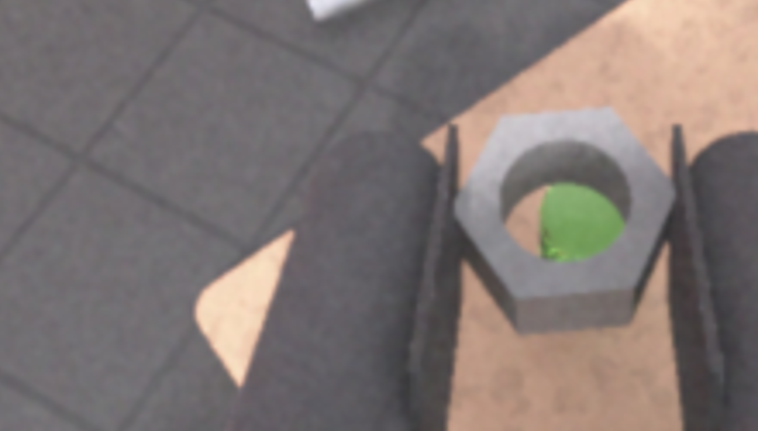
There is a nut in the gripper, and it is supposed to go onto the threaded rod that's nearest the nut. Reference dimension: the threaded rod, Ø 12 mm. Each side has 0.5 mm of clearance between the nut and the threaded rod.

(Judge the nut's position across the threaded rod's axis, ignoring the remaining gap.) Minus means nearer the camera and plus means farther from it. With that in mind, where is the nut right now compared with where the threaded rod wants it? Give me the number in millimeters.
-6.4 mm
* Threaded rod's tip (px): (592, 212)
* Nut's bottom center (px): (565, 241)
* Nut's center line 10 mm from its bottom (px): (565, 199)
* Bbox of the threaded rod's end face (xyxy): [539, 164, 644, 261]
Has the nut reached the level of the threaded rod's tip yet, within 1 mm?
No
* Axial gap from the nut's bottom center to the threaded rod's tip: 6.6 mm
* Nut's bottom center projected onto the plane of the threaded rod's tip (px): (565, 266)
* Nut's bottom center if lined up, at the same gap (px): (593, 185)
